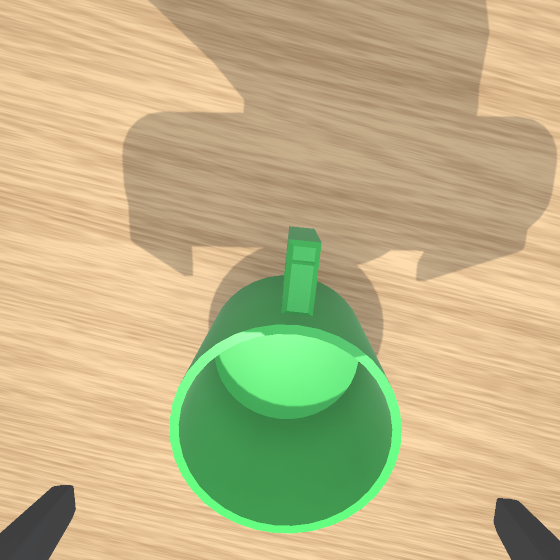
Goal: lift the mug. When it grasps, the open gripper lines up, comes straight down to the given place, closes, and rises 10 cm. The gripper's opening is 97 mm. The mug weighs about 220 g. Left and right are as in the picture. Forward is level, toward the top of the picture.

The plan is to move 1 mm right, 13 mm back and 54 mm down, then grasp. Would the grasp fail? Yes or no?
Yes

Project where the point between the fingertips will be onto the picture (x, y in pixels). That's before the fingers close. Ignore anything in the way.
(289, 426)

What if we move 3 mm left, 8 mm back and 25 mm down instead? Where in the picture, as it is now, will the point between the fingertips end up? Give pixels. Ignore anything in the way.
(273, 466)

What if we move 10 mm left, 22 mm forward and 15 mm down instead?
(246, 386)
